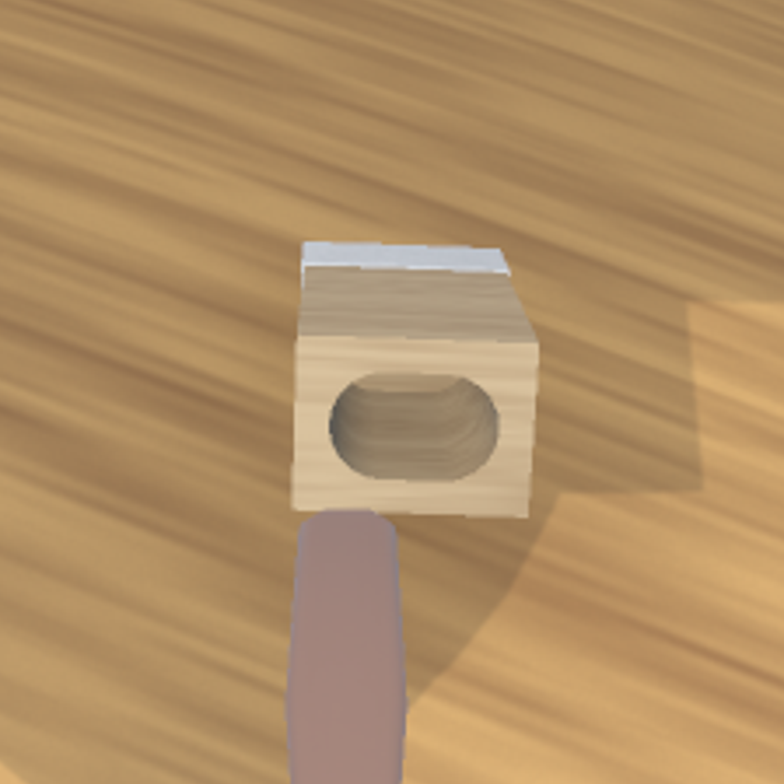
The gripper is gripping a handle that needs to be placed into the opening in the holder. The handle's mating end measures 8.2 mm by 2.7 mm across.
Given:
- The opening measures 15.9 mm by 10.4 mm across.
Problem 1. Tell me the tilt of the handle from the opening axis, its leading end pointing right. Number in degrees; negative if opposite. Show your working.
Leading end at (347, 517)
30 mm back along its center line: (346, 656)
If it were straight, that would be at (349, 646)
The difference has a component of 3.4 px left
At about 14.16 px/mm, that's 3.4 / 14.16 = 0.2 mm
Its tail end leans asin(0.2 / 30) = 0° that way
So: 0

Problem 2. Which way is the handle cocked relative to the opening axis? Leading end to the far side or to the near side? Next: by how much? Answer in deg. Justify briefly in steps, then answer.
If it were straight, the handle would be seen about 18° from end-on
It's seen about 19° from end-on
Its tail end leans 19 - 18 = 1° to the far side, so its leading end points to the near side
So: near side, 1°

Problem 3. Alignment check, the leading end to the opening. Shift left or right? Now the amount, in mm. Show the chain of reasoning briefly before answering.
Leading end at (347, 517), opening at (414, 427)
Gap along the axis ≈ 16.9 mm
Pushed straight in, it lands at (346, 463)
Its miss has a component of 70.0 px left
Scale that way ≈ 10.7 px/mm
Offset = 70.0 / 10.7 = 6.5 mm
So: right, 6.5 mm

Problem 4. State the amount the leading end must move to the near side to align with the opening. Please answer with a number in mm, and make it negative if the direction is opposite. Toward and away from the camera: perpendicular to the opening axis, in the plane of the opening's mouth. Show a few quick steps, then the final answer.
Leading end at (347, 517), opening at (414, 427)
Gap along the axis ≈ 16.9 mm
Pushed straight in, it lands at (346, 463)
Its miss has a component of 30.9 px to the far side
Scale that way ≈ 10.29 px/mm
Offset = 30.9 / 10.29 = 3.0 mm
So: 3.0

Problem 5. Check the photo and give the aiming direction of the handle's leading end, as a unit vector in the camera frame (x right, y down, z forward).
[-0.03, -0.40, 0.92]

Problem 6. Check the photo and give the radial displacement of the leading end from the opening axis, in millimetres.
7.2 mm
